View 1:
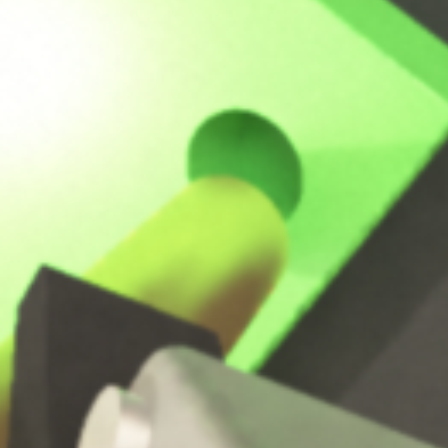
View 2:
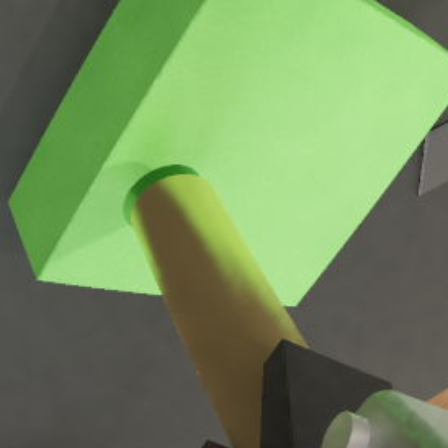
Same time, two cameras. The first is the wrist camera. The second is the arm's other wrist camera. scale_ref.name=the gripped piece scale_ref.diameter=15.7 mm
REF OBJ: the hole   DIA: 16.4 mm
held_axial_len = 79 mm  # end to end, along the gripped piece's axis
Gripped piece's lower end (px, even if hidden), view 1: (229, 235)
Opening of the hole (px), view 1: (242, 171)
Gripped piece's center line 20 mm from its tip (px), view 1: (173, 297)
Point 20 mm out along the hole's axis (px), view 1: (177, 212)
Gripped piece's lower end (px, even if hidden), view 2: (171, 204)
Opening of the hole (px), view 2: (163, 199)
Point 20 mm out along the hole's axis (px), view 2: (210, 272)
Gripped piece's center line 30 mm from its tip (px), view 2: (237, 334)
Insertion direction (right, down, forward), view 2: [-0.51, -0.51, 0.69]
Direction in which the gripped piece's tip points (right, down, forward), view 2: [-0.43, -0.51, 0.74]
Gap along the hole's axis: 7.6 mm
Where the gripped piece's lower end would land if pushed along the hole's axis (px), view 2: (154, 178)
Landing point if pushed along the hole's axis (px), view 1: (252, 219)
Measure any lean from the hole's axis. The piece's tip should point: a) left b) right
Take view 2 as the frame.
a
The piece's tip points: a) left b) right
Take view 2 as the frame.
b
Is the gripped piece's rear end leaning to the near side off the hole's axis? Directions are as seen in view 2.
Yes
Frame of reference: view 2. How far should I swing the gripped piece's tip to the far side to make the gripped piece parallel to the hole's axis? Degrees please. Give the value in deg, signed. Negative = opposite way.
-3
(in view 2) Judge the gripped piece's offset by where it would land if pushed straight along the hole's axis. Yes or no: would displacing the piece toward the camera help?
No
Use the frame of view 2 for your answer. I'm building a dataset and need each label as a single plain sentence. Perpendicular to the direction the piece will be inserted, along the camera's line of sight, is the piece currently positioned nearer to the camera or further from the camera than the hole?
It is positioned nearer to the camera.
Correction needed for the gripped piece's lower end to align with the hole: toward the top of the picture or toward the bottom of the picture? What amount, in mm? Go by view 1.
Up, 6.0 mm
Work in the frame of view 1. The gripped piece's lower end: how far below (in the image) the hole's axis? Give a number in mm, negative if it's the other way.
6.0
